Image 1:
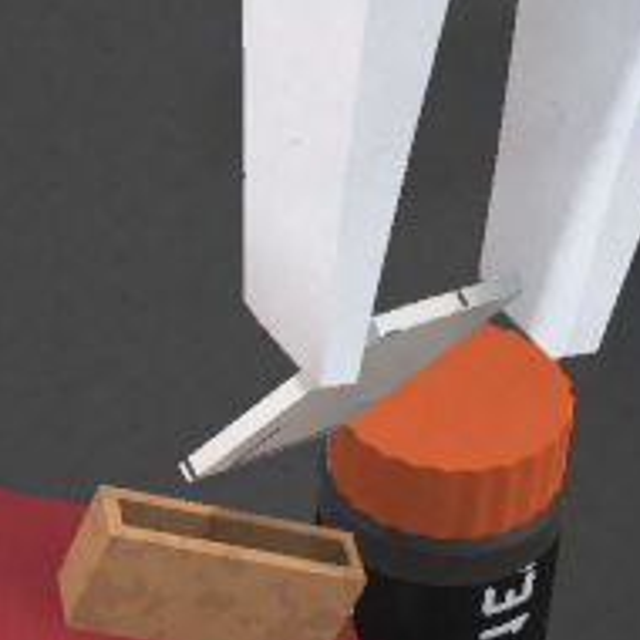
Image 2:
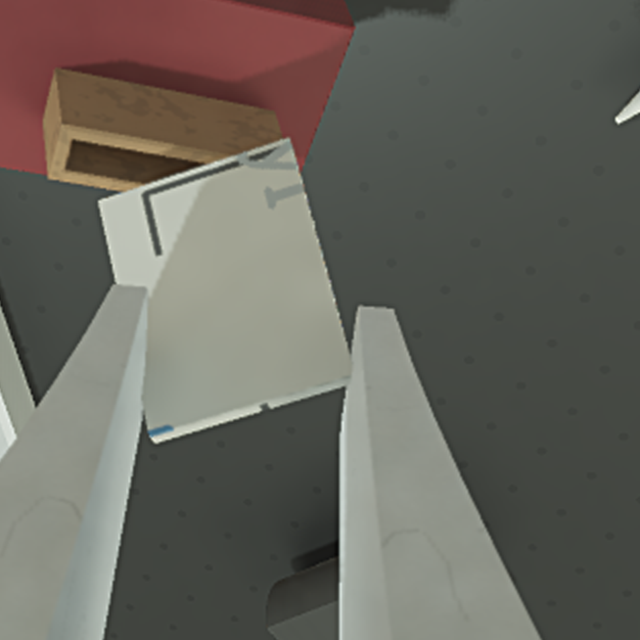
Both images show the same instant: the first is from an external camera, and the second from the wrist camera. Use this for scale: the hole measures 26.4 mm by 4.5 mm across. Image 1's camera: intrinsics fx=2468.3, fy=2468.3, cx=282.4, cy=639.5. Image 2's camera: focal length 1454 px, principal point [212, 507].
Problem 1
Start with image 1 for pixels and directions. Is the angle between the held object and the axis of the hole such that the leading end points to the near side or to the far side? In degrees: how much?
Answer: 13° to the far side

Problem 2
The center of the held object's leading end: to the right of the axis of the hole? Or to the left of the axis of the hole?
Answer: Left

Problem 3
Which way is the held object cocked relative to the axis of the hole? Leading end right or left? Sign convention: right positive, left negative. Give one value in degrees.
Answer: -19

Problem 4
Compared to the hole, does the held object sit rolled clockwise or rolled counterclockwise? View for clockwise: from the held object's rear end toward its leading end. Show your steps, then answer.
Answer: Across its leading end, its midline runs from [254, 438] to [264, 456]
Matched to the hole, that would run from [259, 439] to [259, 455]
So it's rolled about 34° counterclockwise
Answer: Counterclockwise

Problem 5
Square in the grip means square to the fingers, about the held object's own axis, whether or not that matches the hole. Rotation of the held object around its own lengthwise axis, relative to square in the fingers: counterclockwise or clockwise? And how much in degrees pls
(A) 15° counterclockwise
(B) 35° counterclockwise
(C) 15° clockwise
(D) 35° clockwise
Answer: A

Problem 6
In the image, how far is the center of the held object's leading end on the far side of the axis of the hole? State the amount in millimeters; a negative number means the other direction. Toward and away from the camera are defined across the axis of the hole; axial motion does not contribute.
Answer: 4.9

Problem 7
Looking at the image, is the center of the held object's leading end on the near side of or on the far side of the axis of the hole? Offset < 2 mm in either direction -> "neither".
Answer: Far side
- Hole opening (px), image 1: [236, 531]
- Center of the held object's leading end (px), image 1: [259, 447]
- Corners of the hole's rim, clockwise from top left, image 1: [118, 495], [342, 538], [351, 566], [124, 524]
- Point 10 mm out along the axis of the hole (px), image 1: [273, 461]
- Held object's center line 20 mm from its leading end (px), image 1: [376, 359]
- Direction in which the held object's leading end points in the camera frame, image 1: [-0.60, 0.39, 0.70]
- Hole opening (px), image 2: [171, 174]
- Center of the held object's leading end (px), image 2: [194, 173]
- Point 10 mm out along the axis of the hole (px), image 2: [180, 220]
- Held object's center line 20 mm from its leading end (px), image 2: [230, 317]
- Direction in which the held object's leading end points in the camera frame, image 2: [-0.21, -0.91, 0.36]
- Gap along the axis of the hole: 7.6 mm
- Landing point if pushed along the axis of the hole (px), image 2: [187, 139]
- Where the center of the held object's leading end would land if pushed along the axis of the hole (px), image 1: [232, 500]

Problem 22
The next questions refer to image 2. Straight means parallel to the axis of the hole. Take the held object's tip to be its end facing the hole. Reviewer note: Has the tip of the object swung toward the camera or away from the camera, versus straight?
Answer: The tip has swung 23° toward the camera.

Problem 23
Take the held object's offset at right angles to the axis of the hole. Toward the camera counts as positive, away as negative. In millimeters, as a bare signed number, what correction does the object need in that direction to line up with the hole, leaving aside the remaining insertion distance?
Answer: -4.5

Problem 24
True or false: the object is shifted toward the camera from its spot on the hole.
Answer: True
